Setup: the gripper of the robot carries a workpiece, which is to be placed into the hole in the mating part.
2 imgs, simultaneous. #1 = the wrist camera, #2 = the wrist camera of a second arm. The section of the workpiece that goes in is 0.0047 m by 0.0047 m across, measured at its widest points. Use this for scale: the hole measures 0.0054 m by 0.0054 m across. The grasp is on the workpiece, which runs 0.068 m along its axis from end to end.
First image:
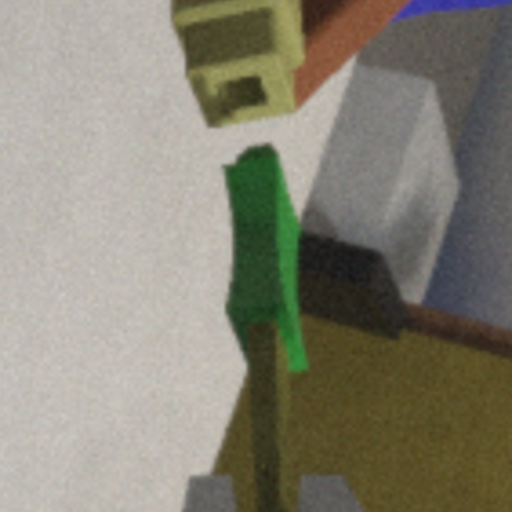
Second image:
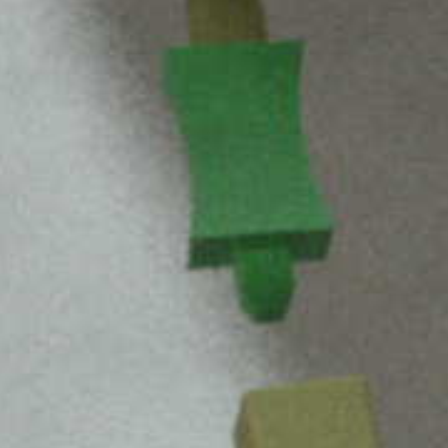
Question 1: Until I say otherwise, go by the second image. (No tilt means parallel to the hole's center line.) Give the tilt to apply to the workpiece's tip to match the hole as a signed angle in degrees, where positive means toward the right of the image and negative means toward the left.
+2.3°
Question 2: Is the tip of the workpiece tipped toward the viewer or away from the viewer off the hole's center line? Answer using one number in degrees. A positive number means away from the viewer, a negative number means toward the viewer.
-0.9
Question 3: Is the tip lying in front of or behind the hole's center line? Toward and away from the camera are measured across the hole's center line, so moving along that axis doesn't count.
in front
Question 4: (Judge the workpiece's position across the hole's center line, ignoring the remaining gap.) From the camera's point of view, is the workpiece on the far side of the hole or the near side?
The near side
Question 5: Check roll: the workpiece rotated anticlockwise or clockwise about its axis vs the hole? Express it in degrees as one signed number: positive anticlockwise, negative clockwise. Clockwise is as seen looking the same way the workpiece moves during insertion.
-1.3
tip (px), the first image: (260, 151)
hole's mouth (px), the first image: (241, 94)
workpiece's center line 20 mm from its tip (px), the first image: (265, 295)
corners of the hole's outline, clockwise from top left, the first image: (213, 84), (258, 75), (269, 104), (224, 113)
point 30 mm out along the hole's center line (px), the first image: (252, 312)
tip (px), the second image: (269, 316)
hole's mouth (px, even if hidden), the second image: (297, 404)
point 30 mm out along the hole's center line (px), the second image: (238, 105)
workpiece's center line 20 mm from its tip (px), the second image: (239, 117)
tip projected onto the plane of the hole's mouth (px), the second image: (285, 399)
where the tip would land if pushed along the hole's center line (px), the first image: (257, 98)
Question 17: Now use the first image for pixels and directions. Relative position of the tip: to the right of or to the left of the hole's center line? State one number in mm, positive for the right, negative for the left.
1.8
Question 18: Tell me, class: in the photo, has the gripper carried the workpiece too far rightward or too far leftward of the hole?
It has carried it too far rightward.
